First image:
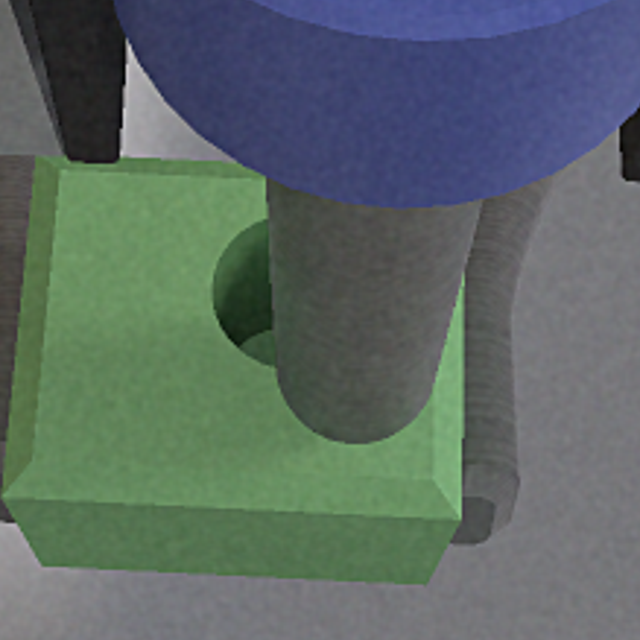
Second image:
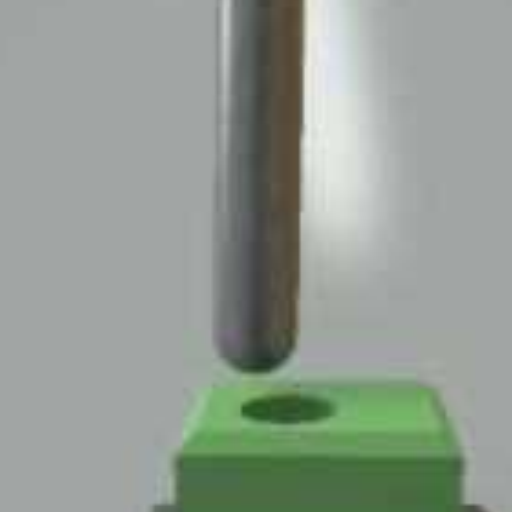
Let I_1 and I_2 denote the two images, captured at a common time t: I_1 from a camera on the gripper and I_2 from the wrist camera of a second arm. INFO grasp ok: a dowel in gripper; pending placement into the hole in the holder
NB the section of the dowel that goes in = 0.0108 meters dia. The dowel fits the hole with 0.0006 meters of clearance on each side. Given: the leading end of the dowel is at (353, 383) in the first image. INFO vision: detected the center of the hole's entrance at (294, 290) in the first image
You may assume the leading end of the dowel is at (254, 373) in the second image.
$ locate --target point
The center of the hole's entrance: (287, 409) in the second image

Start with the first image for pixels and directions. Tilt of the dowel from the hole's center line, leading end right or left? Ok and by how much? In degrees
Right, 1 degree

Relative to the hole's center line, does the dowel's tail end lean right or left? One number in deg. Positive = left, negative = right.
1

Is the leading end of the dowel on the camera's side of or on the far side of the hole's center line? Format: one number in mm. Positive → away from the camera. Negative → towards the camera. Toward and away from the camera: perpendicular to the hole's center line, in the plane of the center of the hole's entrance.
-7.1

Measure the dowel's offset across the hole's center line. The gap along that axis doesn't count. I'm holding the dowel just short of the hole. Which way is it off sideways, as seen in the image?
Right.

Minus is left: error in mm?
5.0 mm

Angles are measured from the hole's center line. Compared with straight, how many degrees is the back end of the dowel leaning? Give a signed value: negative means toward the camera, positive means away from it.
-2°

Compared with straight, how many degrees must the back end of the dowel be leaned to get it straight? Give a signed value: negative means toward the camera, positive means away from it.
+2°
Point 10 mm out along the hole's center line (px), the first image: (297, 242)
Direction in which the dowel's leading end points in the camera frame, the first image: [0.02, 0.33, 0.94]
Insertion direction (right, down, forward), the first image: [-0.01, 0.35, 0.93]
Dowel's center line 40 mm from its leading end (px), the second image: (260, 55)
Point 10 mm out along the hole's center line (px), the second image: (287, 329)
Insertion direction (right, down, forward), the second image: [0.00, 0.98, 0.19]
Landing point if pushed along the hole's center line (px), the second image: (255, 392)
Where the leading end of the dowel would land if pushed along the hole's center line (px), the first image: (351, 393)

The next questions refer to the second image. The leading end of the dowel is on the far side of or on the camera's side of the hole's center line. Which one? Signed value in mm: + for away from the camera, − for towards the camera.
7.7
